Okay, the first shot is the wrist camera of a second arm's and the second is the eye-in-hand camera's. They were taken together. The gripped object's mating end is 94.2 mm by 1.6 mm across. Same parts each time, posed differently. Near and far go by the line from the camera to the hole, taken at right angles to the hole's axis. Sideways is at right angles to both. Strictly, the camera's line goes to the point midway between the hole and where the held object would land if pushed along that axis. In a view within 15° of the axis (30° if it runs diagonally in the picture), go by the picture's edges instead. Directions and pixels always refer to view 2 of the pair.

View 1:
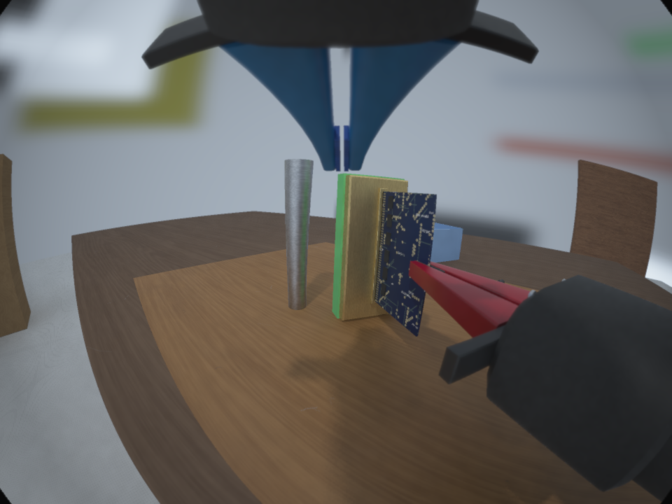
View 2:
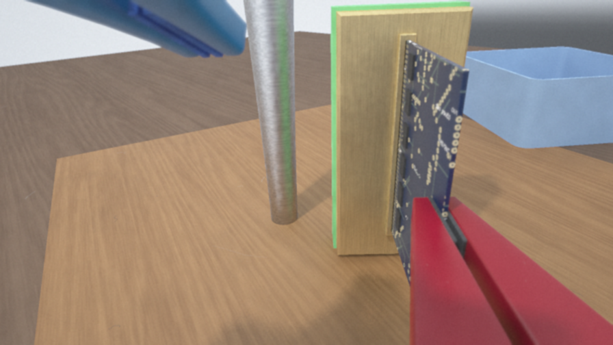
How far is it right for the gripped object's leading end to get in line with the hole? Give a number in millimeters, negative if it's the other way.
-0.2
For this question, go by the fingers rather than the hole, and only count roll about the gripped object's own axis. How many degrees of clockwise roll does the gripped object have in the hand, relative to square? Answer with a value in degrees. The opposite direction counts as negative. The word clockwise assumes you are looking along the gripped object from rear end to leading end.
0.0
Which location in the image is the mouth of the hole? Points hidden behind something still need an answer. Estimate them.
(399,147)
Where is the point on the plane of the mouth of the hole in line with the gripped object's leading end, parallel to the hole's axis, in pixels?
(399,147)
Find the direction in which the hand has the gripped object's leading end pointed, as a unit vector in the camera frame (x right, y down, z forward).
[0.01, -0.44, 0.90]

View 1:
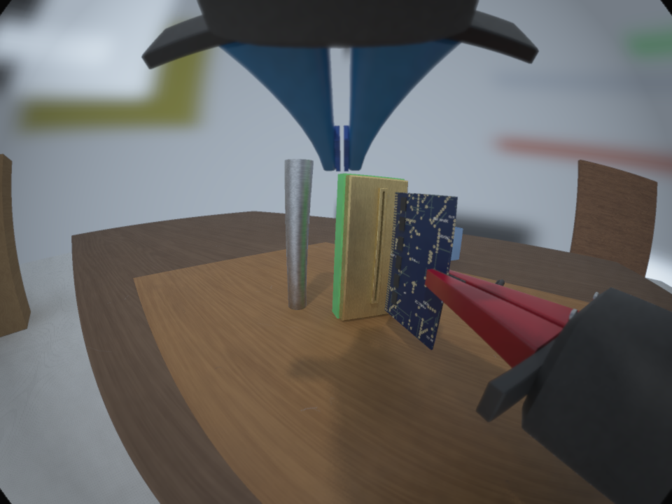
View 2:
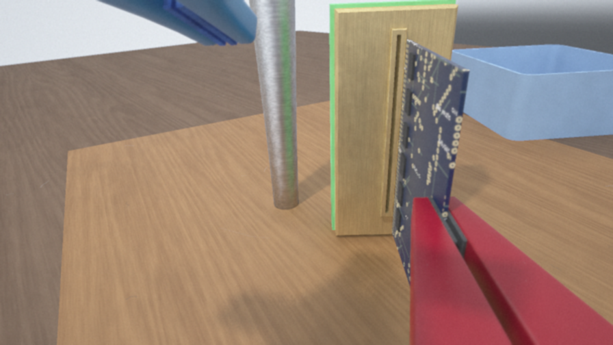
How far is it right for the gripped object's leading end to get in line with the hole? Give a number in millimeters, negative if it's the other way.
0.0
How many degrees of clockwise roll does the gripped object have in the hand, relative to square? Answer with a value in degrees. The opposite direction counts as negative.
0.0
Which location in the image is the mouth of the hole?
(392,133)
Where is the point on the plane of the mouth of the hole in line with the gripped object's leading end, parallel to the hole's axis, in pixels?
(392,133)
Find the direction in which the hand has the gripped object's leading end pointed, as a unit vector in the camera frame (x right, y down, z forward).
[0.01, -0.44, 0.90]
